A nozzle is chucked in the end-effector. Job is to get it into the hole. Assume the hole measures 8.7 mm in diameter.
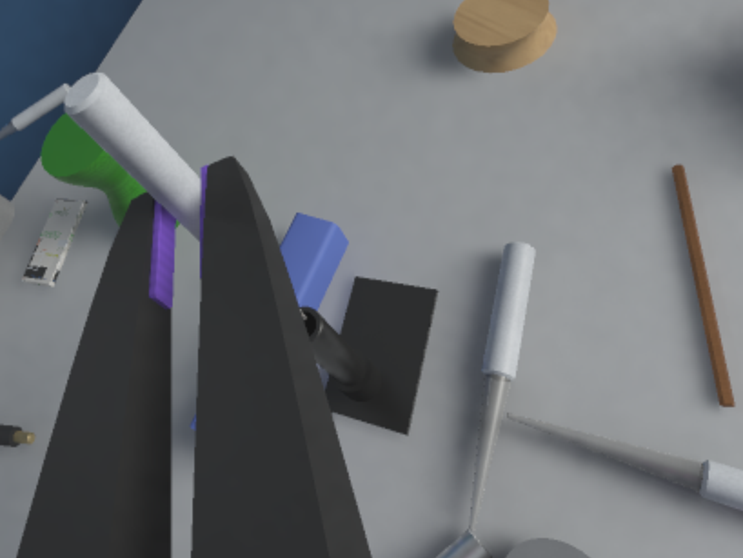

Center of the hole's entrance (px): (302, 324)
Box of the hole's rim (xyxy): [289, 311, 316, 338]
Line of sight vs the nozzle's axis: 35°
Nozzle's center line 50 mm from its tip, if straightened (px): (230, 245)
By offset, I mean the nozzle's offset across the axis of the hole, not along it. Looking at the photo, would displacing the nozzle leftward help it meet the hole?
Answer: Yes
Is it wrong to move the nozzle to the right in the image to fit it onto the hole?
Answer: Yes
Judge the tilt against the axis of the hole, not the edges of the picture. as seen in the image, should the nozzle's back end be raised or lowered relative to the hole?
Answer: it should be lowered.
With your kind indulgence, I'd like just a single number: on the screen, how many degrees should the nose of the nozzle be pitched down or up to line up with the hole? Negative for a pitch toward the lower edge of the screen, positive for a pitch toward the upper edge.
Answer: +7°
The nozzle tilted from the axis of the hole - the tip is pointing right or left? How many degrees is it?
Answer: Right, 4°
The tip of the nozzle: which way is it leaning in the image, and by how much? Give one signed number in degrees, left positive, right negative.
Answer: -4°
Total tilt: 8°
